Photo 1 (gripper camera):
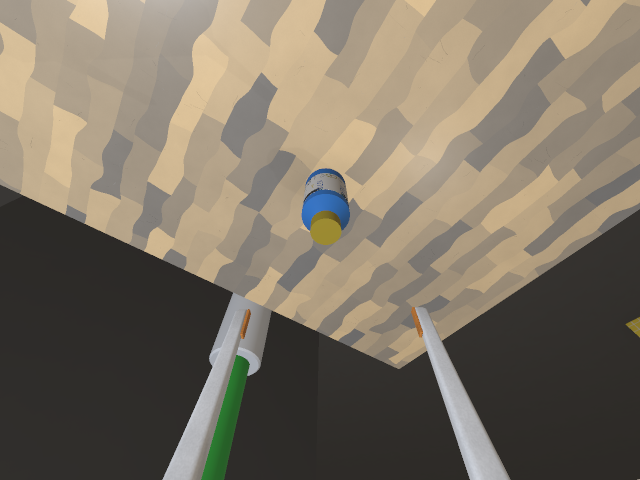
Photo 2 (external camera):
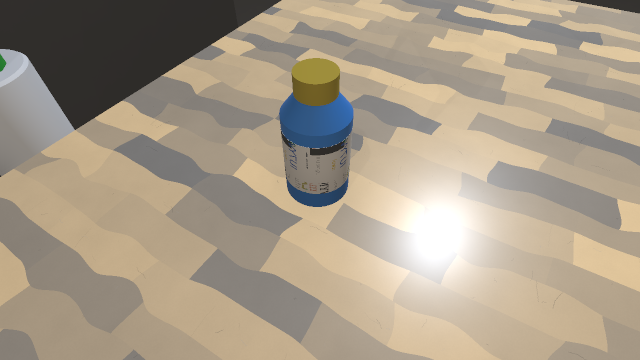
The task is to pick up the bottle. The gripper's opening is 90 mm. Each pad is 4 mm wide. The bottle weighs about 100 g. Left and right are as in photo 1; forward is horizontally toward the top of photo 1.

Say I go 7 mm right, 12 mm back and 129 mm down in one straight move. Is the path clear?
Yes.
